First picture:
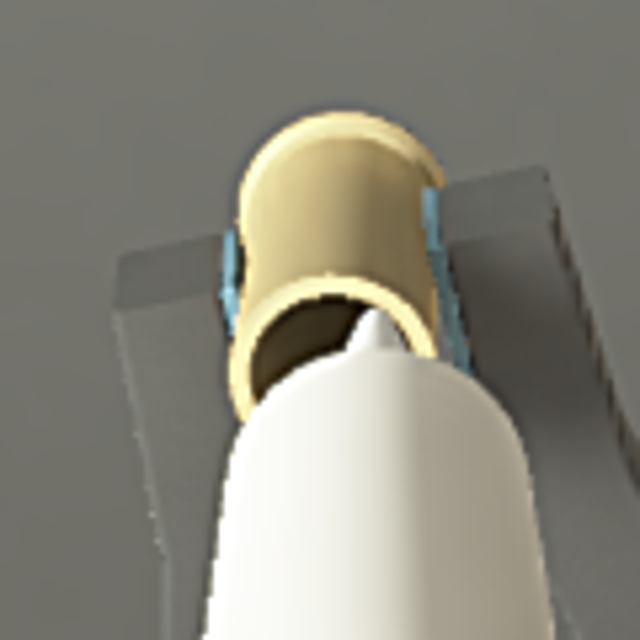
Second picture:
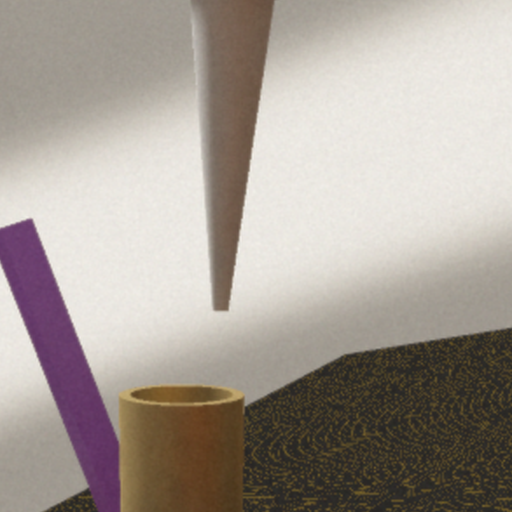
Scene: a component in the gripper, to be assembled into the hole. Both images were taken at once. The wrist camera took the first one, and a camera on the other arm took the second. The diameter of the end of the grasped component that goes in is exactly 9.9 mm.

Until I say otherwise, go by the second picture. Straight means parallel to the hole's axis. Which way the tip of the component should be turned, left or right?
It should be turned to the right.
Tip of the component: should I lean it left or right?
Right.
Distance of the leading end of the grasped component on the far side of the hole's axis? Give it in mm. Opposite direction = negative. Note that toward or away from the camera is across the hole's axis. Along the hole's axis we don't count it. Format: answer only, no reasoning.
6.1
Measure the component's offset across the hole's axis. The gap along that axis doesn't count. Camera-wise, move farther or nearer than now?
Nearer
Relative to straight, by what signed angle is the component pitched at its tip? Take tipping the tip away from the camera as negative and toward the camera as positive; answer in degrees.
+4°
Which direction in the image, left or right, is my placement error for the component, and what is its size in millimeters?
Right, 4.5 mm
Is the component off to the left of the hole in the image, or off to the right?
It's off to the right.
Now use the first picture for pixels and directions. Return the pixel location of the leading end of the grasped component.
(377, 323)
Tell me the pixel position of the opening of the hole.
(333, 375)
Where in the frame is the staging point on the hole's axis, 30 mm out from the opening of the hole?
(320, 537)
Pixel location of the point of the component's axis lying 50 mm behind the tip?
(380, 570)
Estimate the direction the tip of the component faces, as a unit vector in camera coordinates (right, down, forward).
[0.00, -0.35, 0.94]
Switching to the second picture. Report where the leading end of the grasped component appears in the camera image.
(220, 311)
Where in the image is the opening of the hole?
(181, 394)
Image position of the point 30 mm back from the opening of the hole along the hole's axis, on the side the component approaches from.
(181, 122)
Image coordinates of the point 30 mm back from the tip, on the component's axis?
(230, 45)
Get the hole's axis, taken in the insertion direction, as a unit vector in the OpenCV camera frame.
[0.00, 0.97, 0.26]
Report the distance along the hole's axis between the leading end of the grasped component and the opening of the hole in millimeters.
9.1 mm
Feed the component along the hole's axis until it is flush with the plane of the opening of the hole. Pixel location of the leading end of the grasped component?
(219, 385)
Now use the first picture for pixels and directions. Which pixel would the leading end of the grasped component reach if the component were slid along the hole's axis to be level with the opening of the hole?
(379, 282)
